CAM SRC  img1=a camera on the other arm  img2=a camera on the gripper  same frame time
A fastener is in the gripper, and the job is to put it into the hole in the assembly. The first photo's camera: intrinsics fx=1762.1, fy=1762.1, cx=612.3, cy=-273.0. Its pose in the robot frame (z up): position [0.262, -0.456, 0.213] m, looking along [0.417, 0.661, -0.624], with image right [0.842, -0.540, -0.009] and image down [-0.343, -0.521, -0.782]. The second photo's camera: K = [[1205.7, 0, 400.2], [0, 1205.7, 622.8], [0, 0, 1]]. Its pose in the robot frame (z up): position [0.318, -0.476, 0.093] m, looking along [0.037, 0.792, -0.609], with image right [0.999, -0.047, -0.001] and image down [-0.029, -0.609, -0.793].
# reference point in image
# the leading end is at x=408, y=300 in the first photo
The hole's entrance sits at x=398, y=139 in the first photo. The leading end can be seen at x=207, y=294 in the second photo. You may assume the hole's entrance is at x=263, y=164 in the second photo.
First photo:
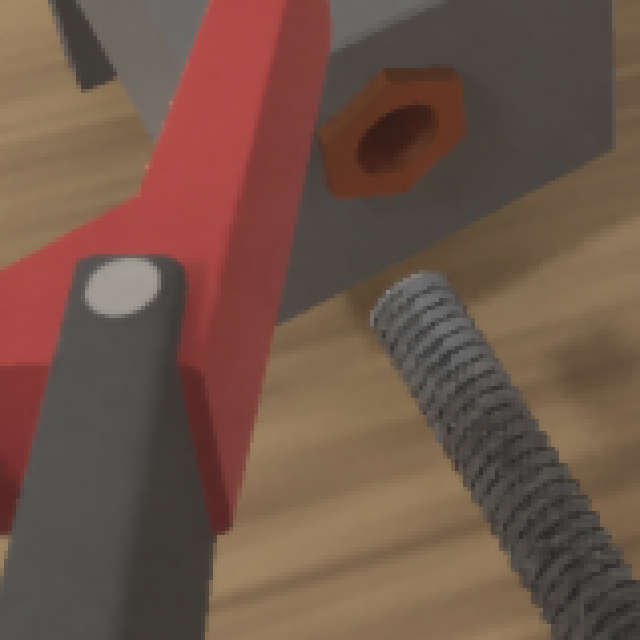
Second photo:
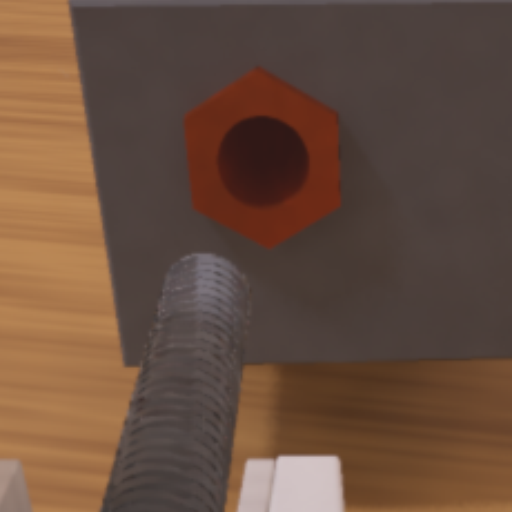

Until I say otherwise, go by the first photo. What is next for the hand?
Shift the fastener 8.7 mm to the right and 8.1 mm nearer to the camera. Then slide it straight in.
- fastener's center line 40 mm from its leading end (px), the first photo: x=599, y=612
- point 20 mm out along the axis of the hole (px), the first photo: x=484, y=266
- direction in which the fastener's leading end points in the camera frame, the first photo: [-0.54, -0.54, 0.65]
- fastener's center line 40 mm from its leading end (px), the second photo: x=168, y=490
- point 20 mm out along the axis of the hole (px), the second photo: x=255, y=225
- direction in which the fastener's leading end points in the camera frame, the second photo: [-0.04, -0.63, 0.78]
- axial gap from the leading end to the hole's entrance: 12.9 mm
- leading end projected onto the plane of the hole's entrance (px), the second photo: x=216, y=251
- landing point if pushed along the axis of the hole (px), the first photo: x=356, y=218
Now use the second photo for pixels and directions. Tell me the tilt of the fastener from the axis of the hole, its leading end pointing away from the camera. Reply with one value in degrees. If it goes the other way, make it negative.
-1
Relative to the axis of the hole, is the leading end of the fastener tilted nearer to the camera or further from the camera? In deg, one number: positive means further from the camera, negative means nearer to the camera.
-1
